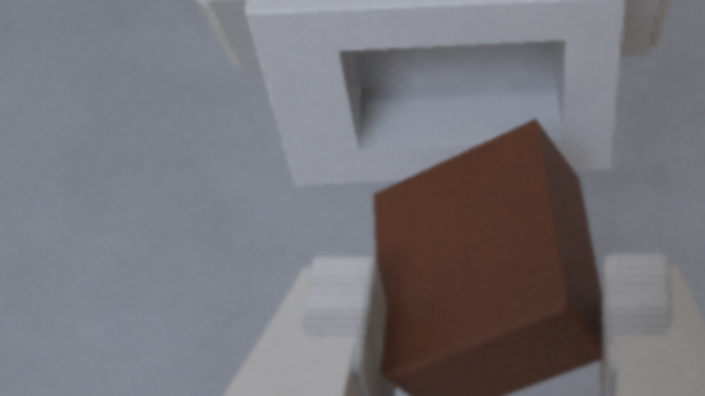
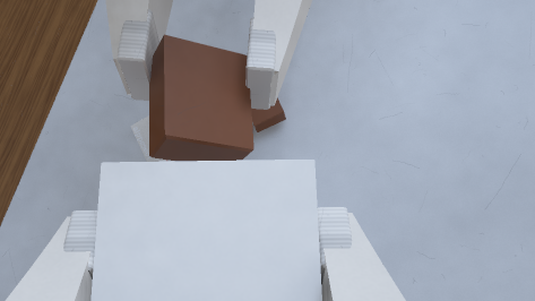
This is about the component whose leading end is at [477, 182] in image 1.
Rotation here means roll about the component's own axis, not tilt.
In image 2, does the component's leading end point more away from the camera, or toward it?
Toward
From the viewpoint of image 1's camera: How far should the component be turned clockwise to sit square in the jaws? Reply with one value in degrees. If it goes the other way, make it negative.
26
